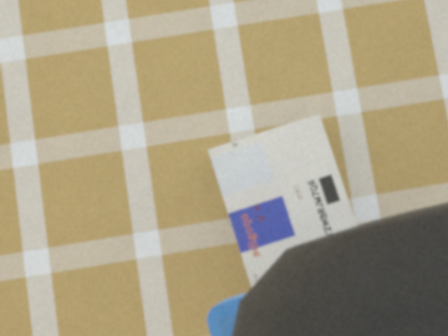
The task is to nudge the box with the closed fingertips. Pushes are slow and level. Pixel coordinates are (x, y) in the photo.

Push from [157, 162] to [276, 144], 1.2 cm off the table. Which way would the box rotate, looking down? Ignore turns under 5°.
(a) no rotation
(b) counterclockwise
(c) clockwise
c

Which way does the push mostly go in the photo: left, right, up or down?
right
